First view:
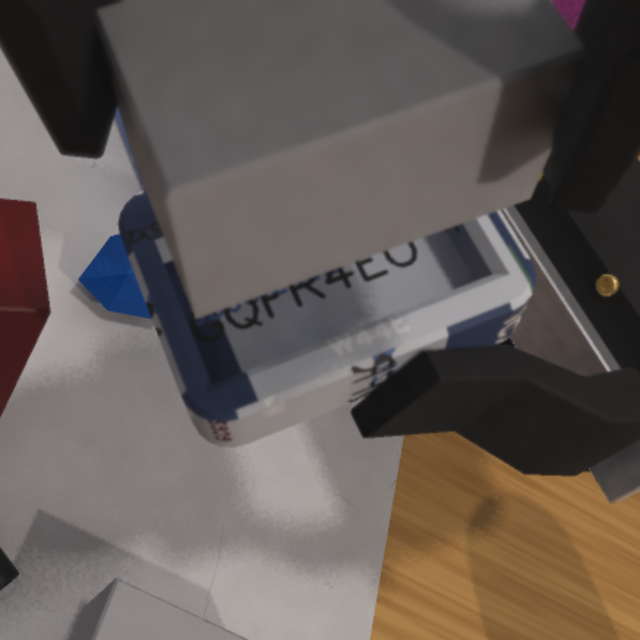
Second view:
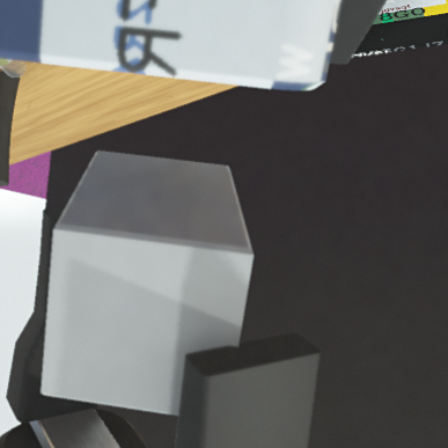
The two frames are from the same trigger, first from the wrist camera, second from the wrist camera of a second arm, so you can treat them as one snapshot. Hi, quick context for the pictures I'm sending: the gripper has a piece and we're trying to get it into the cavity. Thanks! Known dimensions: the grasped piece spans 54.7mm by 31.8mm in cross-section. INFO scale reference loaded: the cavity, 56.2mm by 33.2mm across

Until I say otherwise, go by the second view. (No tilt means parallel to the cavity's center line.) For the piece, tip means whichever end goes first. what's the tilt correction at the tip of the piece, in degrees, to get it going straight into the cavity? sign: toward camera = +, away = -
+2°

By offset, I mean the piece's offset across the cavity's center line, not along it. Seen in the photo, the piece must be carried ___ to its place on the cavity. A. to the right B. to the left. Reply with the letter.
B

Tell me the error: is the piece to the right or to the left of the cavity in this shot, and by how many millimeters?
To the right, 3.3 millimeters

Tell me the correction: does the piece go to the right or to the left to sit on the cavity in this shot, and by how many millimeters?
To the left, 3.3 millimeters
